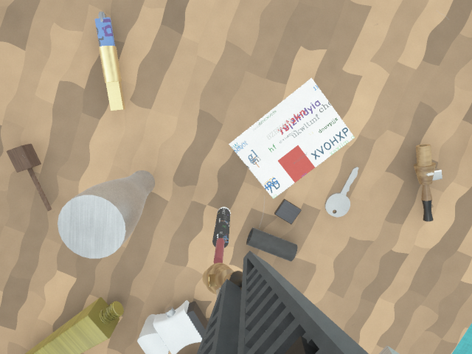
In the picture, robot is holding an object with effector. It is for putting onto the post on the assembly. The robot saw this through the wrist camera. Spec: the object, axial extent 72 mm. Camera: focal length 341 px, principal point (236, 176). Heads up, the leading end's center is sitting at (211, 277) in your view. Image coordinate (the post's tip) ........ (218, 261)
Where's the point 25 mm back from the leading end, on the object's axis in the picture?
(222, 278)

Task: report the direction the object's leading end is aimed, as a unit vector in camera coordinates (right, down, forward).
[-0.33, 0.25, 0.91]

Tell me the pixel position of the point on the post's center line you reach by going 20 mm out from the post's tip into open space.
(216, 276)

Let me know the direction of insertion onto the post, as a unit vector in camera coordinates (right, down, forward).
[0.00, -0.23, 0.97]

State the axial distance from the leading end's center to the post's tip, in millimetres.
17.1

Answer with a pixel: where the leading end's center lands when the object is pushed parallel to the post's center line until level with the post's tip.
(213, 265)

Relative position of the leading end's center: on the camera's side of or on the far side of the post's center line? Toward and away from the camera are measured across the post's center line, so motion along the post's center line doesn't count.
far side

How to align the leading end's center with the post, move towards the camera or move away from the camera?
towards

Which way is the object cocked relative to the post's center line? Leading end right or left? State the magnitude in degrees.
16° left

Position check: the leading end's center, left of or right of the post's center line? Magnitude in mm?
3.1 mm left

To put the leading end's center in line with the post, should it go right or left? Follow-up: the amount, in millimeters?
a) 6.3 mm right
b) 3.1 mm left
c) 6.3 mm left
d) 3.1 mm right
d

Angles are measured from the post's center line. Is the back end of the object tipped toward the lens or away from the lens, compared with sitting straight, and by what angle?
Toward the lens, 30°

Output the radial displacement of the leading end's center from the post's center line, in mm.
4.3
